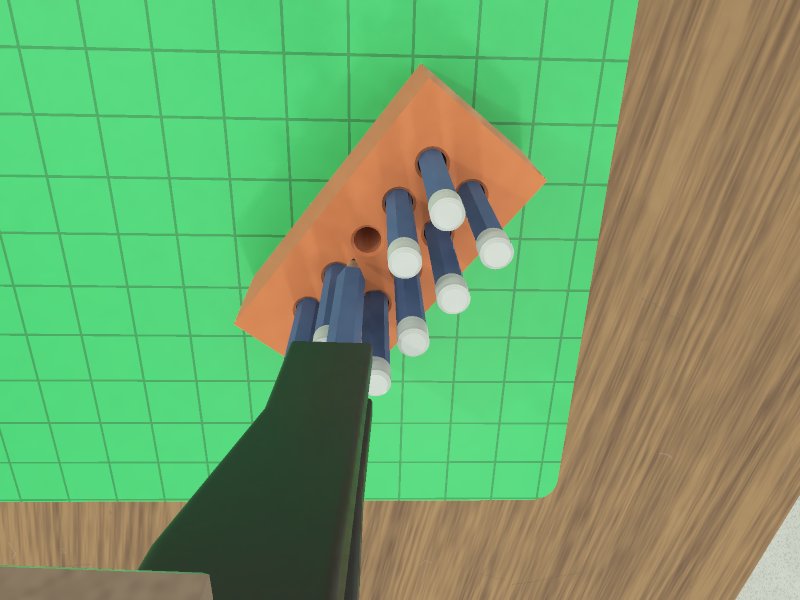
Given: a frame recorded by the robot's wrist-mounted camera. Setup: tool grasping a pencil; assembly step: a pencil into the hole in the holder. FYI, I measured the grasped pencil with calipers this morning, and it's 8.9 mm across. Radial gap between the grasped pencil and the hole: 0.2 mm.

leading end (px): (353, 259)
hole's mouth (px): (367, 241)
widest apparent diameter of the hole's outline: 28 px
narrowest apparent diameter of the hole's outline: 26 px
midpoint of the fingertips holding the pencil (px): (332, 381)
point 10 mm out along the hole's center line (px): (367, 252)
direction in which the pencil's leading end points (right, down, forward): [-0.02, -0.43, 0.90]
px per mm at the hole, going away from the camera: 2.8

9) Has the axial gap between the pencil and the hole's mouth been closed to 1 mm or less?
no
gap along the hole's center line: 2.9 mm
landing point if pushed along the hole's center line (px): (353, 256)
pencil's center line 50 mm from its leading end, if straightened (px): (347, 330)

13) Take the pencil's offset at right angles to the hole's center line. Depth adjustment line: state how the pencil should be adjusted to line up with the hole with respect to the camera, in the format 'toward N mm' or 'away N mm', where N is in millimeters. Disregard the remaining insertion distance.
toward 5.9 mm

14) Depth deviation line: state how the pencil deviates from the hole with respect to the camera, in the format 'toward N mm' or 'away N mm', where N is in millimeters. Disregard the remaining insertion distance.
away 5.9 mm

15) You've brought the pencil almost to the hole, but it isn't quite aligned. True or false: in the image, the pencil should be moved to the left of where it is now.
False

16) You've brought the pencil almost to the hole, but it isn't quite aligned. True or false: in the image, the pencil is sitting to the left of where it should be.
True
